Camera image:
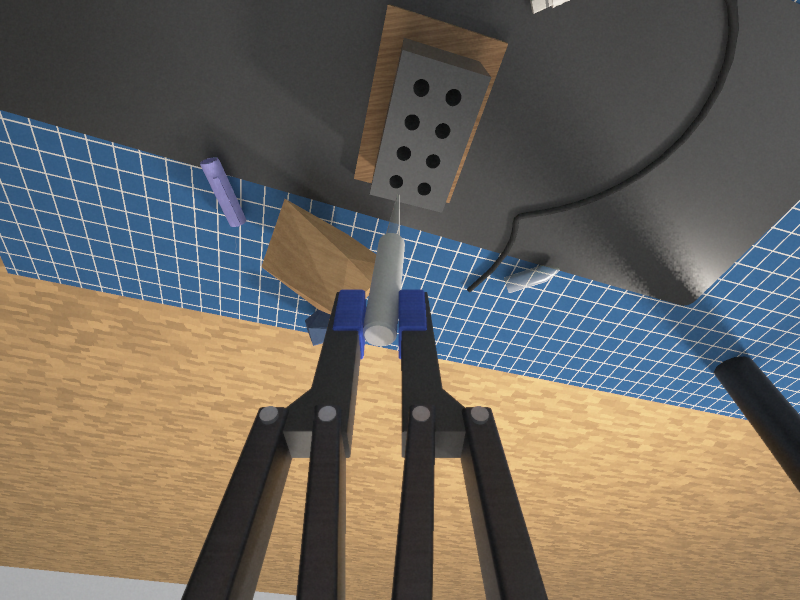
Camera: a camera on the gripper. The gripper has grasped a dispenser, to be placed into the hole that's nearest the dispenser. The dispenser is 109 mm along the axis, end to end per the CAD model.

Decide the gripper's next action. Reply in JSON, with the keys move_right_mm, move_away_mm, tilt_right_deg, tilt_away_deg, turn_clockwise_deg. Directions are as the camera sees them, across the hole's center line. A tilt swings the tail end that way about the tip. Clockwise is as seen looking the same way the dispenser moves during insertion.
{"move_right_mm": 2.1, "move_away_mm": -0.3, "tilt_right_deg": 2, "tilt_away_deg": 0, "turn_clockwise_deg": 0}

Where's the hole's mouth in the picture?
(403, 153)

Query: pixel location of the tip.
(398, 195)

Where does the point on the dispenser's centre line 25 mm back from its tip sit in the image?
(395, 217)

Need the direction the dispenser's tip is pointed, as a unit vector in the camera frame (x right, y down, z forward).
[0.06, -0.64, 0.77]

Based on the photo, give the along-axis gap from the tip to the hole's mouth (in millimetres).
63

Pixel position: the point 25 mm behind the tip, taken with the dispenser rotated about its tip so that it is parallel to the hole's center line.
(397, 217)

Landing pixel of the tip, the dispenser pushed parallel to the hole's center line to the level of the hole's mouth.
(400, 153)

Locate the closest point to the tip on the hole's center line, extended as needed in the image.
(402, 194)
